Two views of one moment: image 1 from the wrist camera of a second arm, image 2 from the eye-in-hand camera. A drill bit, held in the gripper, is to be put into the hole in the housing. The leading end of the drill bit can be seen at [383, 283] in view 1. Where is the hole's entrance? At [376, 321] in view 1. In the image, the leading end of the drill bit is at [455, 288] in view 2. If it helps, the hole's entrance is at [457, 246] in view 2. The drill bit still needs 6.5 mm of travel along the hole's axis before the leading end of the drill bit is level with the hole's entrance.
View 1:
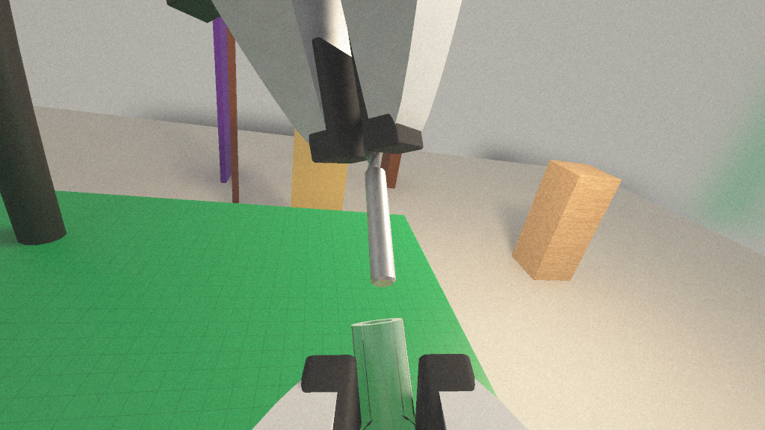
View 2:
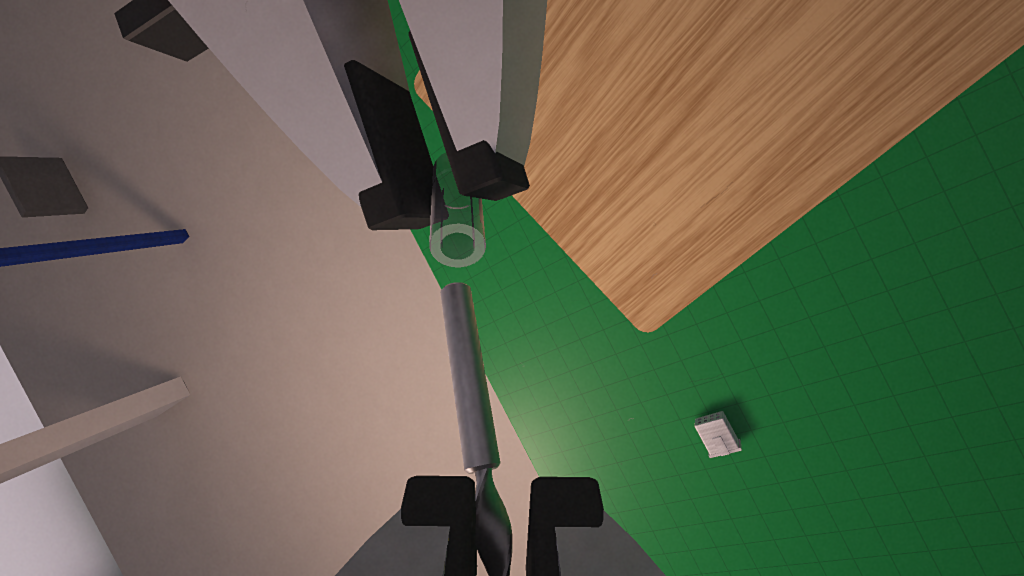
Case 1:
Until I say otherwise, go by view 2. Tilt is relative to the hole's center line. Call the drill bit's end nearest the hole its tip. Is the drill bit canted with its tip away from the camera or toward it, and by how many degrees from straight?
Tip toward the camera, 18.0°

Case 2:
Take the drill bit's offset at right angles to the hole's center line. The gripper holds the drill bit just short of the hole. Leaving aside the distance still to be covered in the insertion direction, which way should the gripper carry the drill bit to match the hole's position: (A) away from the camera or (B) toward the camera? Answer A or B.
B

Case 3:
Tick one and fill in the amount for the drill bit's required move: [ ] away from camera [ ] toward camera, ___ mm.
Toward camera, 3.1 mm

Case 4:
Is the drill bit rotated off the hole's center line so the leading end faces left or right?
Left

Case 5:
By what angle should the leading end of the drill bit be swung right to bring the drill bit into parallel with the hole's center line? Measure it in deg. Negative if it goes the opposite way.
6.9

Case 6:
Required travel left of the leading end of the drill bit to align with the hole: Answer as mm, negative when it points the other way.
-0.5
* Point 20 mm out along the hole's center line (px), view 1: [364, 212]
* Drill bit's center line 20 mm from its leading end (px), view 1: [376, 196]
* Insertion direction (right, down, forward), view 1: [0.12, 0.97, -0.23]
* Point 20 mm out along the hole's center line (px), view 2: [459, 344]
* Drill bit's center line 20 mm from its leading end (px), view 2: [474, 416]
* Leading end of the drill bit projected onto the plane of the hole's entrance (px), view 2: [454, 260]
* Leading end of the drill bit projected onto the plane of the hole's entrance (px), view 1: [387, 319]

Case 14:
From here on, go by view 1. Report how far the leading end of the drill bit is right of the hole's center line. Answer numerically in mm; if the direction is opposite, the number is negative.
2.0

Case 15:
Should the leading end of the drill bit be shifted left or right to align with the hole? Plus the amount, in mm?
2.0 mm left

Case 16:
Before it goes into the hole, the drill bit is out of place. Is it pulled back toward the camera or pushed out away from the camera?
Pushed out
